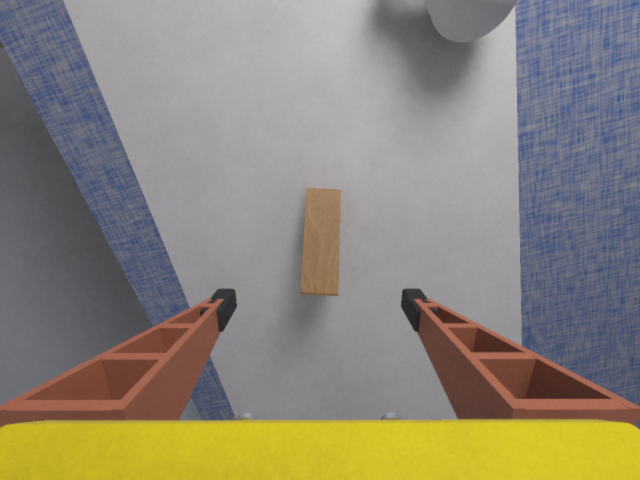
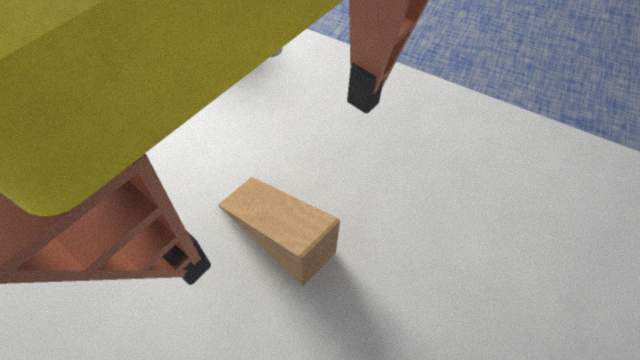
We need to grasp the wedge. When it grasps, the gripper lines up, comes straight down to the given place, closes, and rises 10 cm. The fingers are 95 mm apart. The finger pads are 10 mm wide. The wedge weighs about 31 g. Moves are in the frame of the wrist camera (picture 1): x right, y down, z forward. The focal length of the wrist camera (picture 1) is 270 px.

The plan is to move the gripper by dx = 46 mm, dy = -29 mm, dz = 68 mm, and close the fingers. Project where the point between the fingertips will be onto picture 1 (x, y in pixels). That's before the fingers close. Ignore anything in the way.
(375, 245)

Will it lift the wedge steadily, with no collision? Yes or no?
No

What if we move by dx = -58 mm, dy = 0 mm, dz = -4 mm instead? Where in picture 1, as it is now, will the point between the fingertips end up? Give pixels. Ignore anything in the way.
(215, 299)

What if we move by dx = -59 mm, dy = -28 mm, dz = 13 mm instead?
(224, 248)
